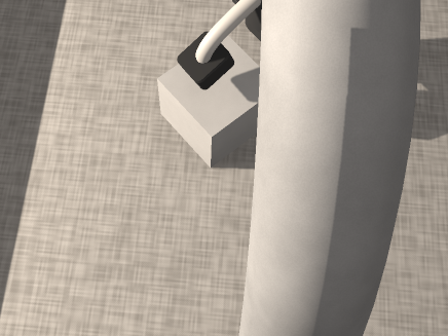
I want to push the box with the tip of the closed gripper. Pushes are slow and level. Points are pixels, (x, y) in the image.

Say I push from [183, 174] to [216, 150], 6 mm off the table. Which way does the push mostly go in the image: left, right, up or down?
right

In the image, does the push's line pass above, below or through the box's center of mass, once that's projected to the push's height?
Below it

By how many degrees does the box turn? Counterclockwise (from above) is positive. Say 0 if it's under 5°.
14
